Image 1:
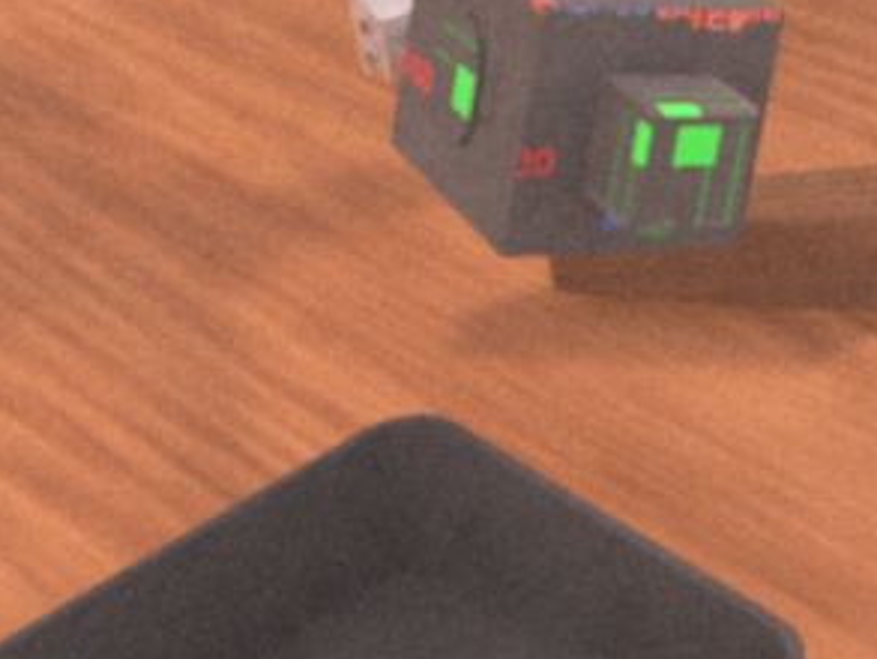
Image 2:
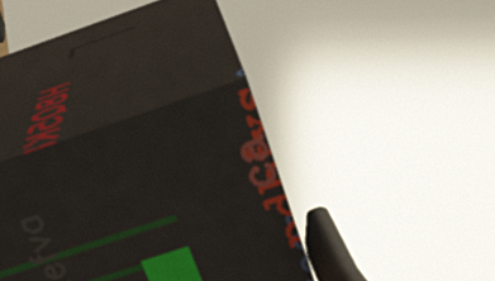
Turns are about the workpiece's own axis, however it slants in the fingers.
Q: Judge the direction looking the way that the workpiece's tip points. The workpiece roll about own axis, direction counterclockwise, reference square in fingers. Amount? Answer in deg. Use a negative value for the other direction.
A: 19.1

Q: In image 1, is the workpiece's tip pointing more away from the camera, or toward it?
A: toward

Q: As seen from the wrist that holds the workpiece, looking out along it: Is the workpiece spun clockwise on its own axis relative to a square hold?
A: no

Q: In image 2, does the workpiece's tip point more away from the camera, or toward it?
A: away
